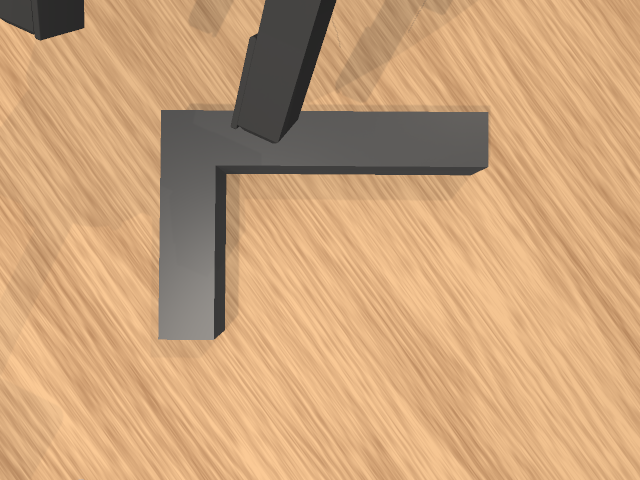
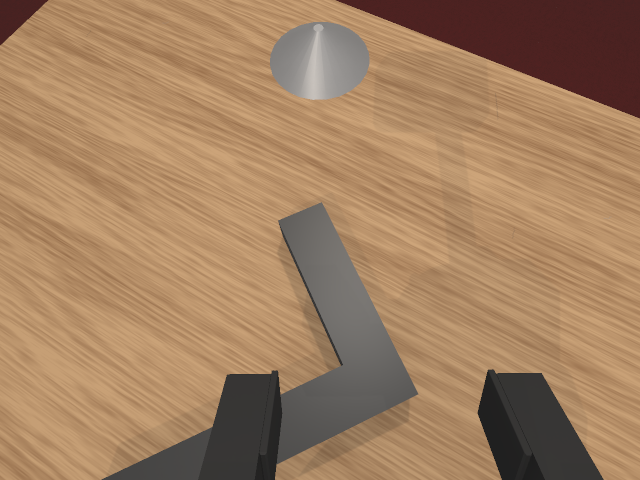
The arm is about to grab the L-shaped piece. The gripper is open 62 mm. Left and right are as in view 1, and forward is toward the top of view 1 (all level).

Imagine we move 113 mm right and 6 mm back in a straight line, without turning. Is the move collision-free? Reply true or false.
true
